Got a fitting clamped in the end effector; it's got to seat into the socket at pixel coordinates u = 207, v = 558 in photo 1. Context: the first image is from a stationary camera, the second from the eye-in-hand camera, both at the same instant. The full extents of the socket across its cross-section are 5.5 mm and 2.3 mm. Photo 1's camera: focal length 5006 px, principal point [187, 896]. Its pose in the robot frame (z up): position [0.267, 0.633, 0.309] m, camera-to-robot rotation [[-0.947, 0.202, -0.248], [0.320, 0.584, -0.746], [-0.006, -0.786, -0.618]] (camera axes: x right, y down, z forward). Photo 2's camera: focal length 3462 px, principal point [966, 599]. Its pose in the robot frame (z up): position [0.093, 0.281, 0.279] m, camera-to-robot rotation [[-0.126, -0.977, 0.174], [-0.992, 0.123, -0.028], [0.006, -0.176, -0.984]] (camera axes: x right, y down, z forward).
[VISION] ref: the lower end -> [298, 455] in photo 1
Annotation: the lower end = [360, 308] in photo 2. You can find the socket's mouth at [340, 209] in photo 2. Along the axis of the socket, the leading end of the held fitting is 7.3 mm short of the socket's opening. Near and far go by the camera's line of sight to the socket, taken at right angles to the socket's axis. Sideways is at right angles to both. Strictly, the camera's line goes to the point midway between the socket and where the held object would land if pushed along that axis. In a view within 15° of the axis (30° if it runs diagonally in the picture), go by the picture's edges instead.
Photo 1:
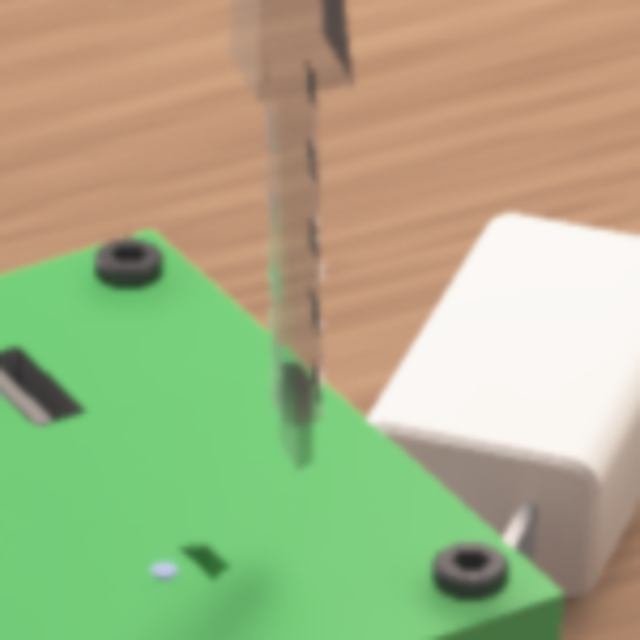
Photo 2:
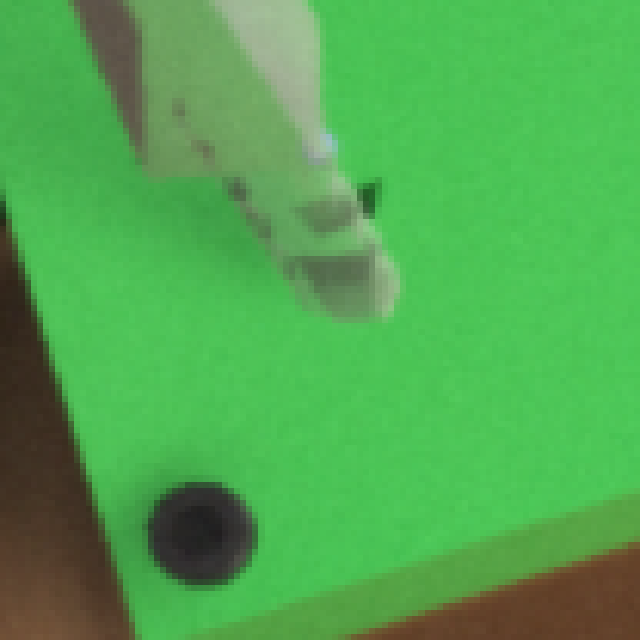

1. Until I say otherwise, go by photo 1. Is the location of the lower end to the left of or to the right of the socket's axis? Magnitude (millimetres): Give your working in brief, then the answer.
Lower end at [298, 455], socket at [207, 558]
Gap along the axis ≈ 7.3 mm
Pushed straight in, it lands at [297, 529]
Its miss has a component of 89.9 px to the right
Scale that way ≈ 12.09 px/mm
Offset = 89.9 / 12.09 = 7.4 mm
So: 7.4 mm right

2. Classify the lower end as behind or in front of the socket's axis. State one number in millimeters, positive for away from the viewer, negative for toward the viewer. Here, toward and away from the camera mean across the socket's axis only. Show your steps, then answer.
Photo 1: lower end at [298, 455], socket at [207, 558]
Photo 2: lower end at [360, 308], socket at [340, 209]
Let g be the gap along the axis, d the offset away from photo 1's camera, and s the offset to the right in photo 1
s ≈ 7.4 mm
In photo 1 it looks 8.4 mm out along the axis: 0.83 g + 0.56 d - 0.01 s = 8.4
In photo 2 it looks -5.5 mm out along the axis: 0.33 g - 0.65 d - 0.69 s = -5.5
Solving: g = 7.3 mm, d = 4.3 mm
So: +4.3
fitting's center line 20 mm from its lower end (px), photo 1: [294, 246]
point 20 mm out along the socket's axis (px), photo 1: [206, 351]
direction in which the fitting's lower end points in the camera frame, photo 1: [0.03, 0.78, 0.63]
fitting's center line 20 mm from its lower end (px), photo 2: [295, 201]
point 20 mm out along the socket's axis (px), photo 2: [277, 106]
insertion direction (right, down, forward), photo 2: [-0.01, 0.18, 0.98]
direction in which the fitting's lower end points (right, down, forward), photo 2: [0.00, 0.20, 0.98]
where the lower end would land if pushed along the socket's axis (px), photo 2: [380, 339]
